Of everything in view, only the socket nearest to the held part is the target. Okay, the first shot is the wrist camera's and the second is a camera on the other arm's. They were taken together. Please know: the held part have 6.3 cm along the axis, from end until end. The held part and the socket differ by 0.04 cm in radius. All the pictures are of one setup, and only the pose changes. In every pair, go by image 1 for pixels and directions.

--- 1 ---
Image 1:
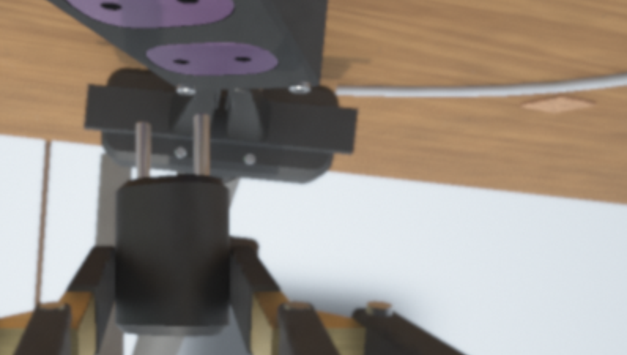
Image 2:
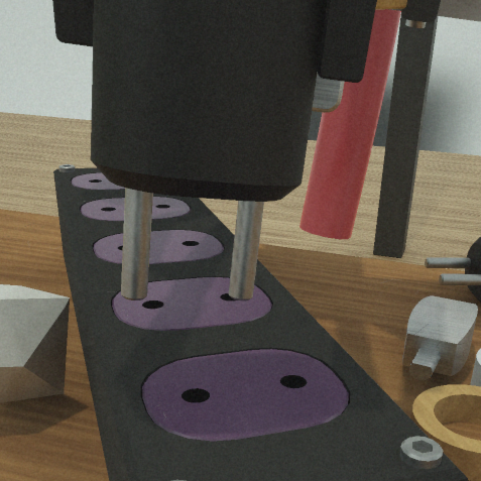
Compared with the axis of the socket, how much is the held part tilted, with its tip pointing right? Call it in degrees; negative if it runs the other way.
-5
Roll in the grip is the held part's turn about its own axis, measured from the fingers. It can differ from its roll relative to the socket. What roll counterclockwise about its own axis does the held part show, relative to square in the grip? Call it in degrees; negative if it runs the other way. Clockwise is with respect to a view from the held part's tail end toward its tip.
26
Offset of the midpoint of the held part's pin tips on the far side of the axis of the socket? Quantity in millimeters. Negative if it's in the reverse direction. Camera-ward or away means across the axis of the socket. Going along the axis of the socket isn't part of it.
0.2
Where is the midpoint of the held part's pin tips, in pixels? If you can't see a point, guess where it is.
(171, 119)
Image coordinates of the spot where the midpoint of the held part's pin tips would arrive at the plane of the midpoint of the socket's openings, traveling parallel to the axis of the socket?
(176, 58)
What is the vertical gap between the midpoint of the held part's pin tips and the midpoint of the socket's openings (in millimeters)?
17.7 mm

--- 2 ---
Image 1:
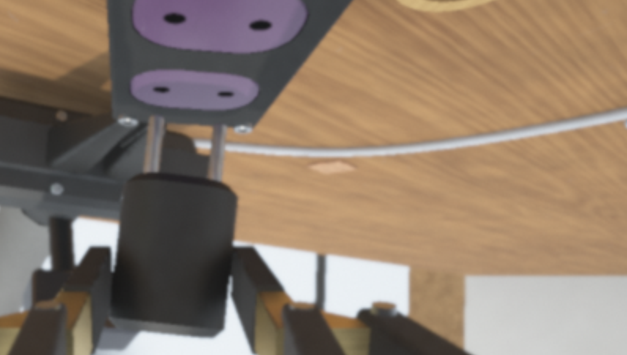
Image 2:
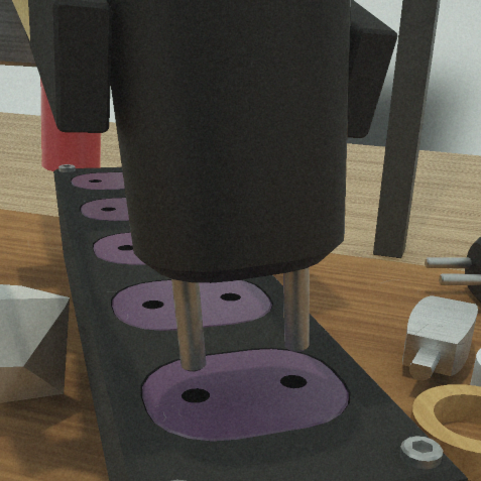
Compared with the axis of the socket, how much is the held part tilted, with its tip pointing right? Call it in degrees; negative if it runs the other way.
4
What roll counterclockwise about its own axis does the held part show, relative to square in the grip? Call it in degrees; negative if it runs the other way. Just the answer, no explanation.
-5
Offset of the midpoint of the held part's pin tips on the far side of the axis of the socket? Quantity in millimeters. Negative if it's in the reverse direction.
2.4
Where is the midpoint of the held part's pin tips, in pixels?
(188, 121)
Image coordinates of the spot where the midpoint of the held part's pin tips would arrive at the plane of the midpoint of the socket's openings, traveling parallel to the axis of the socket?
(190, 94)
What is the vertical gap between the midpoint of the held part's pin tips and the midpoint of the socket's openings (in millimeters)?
8.0 mm

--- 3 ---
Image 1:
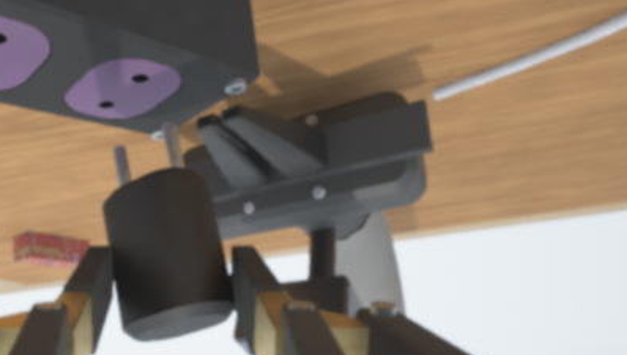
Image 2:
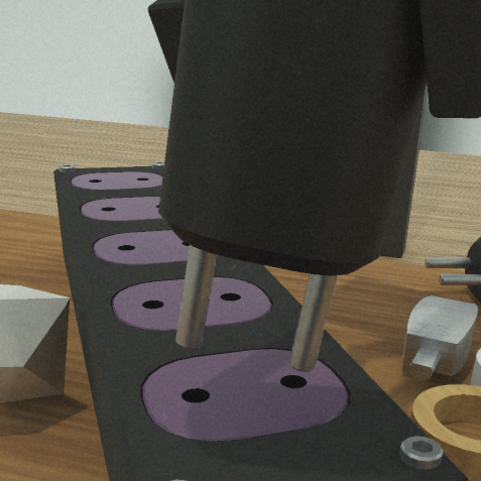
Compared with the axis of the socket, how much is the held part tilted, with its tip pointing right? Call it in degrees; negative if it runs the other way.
-5
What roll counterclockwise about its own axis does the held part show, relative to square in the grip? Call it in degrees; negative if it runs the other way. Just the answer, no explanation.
32
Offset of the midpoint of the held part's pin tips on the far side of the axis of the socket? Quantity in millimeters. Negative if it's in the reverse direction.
7.4
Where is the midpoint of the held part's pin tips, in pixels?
(142, 136)
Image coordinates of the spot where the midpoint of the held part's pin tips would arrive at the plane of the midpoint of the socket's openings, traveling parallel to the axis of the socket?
(140, 102)
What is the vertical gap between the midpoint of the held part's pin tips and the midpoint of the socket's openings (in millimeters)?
11.5 mm

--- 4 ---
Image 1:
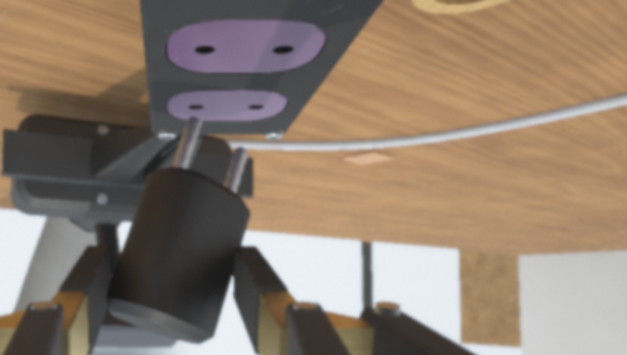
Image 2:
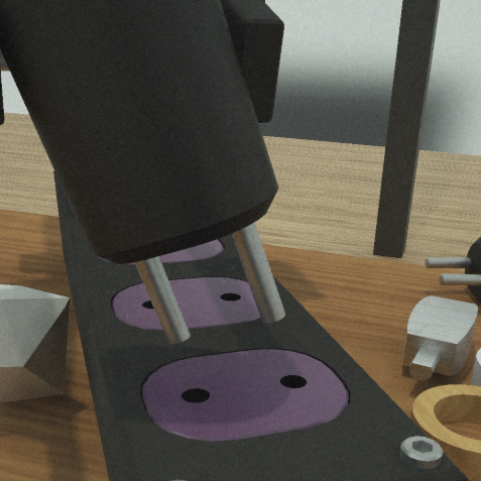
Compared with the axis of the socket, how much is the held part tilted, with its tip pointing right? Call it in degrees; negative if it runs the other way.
17
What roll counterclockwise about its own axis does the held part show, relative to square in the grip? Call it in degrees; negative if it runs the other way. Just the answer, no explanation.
-33
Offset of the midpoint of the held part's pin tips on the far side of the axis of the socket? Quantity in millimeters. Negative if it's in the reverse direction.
-4.6
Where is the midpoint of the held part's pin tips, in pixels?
(219, 134)
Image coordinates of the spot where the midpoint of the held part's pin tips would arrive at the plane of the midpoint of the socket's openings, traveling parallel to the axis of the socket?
(219, 102)
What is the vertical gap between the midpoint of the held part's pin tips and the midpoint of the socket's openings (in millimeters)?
10.1 mm

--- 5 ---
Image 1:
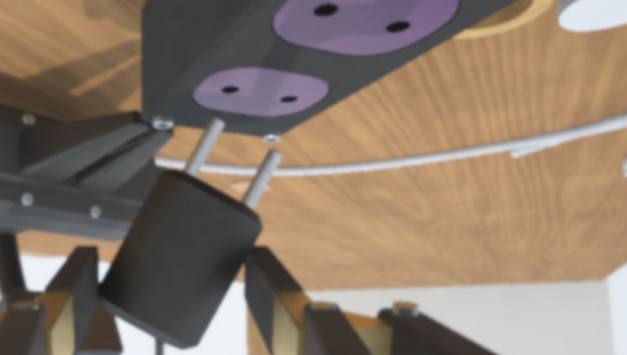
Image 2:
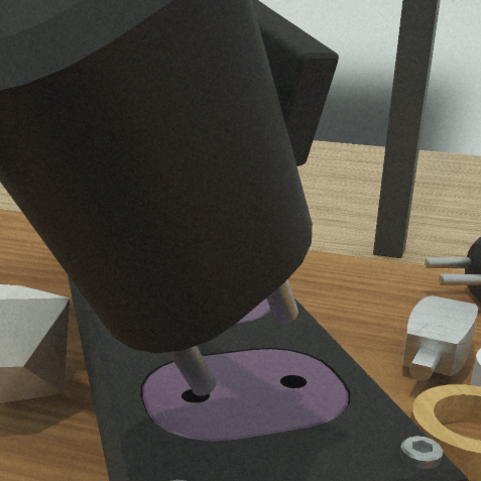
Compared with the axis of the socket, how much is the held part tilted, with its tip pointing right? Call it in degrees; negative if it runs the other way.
30
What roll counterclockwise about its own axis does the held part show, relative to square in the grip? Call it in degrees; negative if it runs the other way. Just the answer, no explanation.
0
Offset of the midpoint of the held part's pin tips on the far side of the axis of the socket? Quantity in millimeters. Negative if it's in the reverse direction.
3.4
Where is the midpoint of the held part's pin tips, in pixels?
(247, 135)
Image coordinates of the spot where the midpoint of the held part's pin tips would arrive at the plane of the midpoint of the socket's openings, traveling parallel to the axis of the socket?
(246, 100)
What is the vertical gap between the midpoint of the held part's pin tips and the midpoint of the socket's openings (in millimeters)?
10.6 mm
